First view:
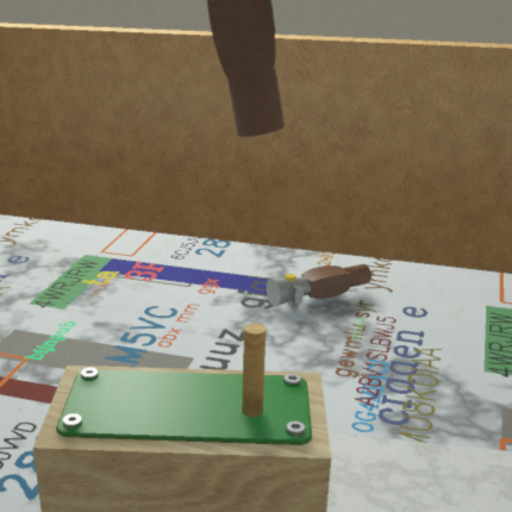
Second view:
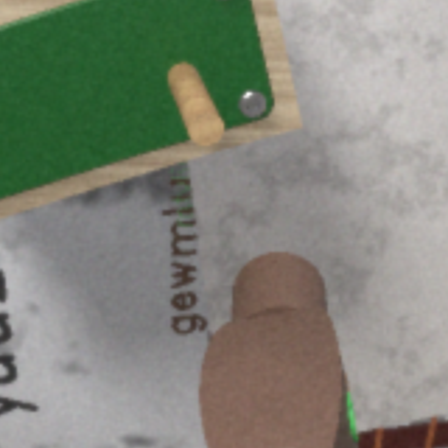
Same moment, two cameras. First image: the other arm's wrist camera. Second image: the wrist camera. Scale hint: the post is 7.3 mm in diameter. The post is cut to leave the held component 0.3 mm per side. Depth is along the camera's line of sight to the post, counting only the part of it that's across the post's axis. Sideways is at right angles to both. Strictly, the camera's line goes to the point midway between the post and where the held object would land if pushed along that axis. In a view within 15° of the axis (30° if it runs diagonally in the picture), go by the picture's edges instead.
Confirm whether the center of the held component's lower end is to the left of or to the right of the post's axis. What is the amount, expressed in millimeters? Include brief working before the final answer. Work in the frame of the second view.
Leading end at (279, 292), post at (206, 129)
Gap along the axis ≈ 63.5 mm
Pushed straight on, it lands at (206, 128)
Its miss has a component of 0.5 px to the right
Scale that way ≈ 4.93 px/mm
Offset = 0.5 / 4.93 = 0.1 mm
Final answer: 0.1 mm right

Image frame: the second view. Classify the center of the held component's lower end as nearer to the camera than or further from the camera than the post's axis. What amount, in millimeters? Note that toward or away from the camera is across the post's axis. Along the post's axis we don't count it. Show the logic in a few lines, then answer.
The second view: leading end at (279, 292), post at (206, 129)
The first view: leading end at (261, 131), post at (255, 328)
Let g be the gap along the axis, d the offset away from the second view's camera, and s the offset to the right in the second view
s ≈ 0.1 mm
In the second view it looks 26.0 mm out along the axis: 0.41 g + 0.91 d = 26.0
In the first view it looks 56.2 mm out along the axis: 0.88 g - 0.46 d + 0.07 s = 56.2
Solving: g = 63.8 mm, d = -0.2 mm
Final answer: 0.2 mm nearer

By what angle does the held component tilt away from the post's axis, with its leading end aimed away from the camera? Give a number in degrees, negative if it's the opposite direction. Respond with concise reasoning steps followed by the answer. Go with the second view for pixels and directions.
Leading end at (279, 292)
30 mm back along its center line: (282, 414)
If it were straight, that would be at (334, 422)
The difference has a component of 23.6 px nearer to the camera
At about 6.05 px/mm, that's 23.6 / 6.05 = 3.9 mm
Its tail end leans asin(3.9 / 30) = 7° that way, so its leading end points further from the camera
Final answer: 7

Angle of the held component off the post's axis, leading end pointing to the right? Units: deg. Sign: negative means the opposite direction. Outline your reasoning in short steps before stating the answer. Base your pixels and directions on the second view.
Leading end at (279, 292)
30 mm back along its center line: (282, 414)
If it were straight, that would be at (334, 422)
The difference has a component of 45.0 px to the left
At about 8.23 px/mm, that's 45.0 / 8.23 = 5.5 mm
Its tail end leans asin(5.5 / 30) = 11° that way, so its leading end points to the right
Final answer: 11
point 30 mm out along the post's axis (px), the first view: (257, 241)
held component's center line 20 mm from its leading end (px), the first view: (248, 58)
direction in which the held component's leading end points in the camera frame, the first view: [0.20, 0.91, 0.37]
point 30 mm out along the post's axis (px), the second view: (234, 193)
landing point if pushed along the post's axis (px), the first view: (255, 328)

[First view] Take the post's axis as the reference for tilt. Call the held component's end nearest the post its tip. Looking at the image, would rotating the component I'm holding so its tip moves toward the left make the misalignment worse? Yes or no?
No

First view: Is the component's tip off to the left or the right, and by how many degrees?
The right, 12°

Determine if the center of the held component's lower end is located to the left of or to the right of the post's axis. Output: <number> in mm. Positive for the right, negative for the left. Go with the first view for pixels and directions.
0.1
